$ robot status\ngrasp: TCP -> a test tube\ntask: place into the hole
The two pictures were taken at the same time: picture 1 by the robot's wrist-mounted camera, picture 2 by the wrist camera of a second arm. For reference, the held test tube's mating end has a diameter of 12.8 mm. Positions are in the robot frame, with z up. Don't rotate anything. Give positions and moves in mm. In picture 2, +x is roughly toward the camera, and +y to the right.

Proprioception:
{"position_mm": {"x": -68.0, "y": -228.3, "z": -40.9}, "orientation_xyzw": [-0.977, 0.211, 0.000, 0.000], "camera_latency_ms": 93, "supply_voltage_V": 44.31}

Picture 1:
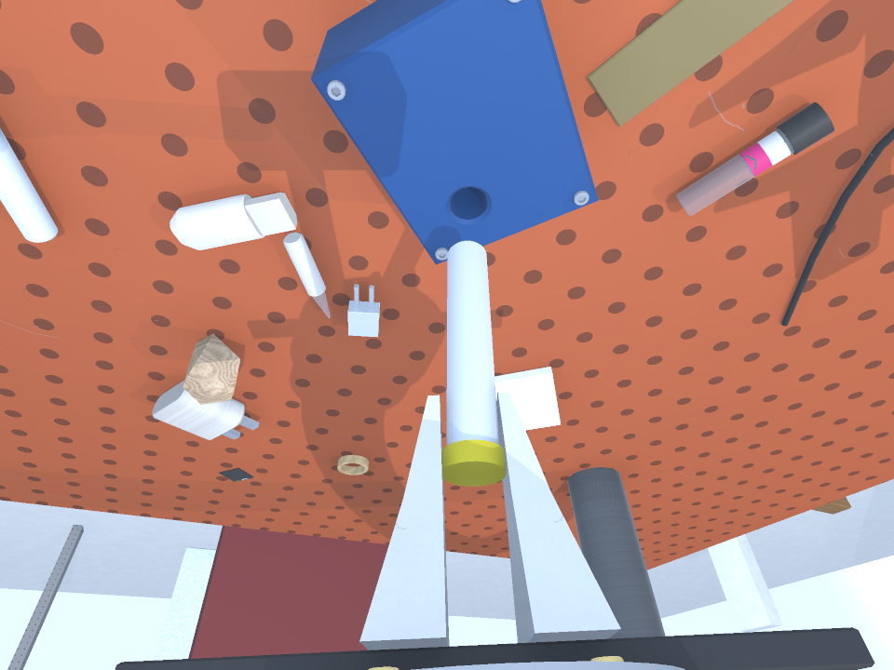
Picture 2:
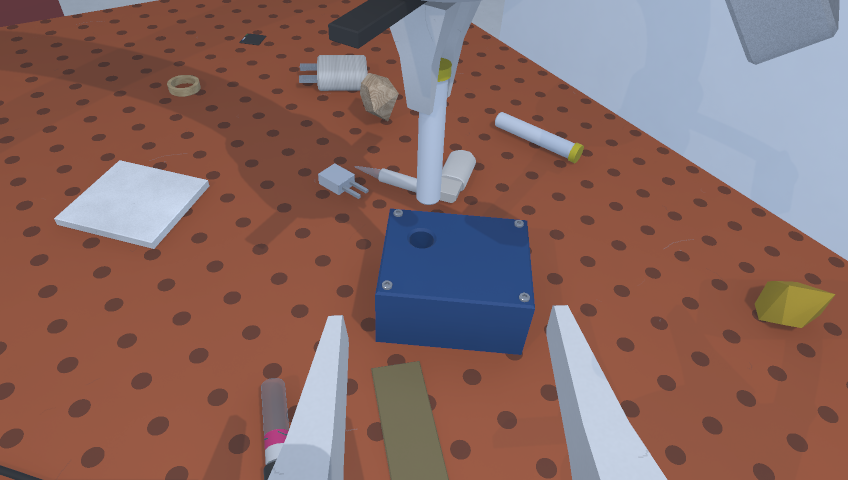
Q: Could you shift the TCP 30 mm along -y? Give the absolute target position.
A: {"x": -68.0, "y": -258.3, "z": -40.9}
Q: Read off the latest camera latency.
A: 93 ms
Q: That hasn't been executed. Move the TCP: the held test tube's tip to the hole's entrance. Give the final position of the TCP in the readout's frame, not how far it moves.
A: {"x": -66.1, "y": -230.2, "z": -68.7}
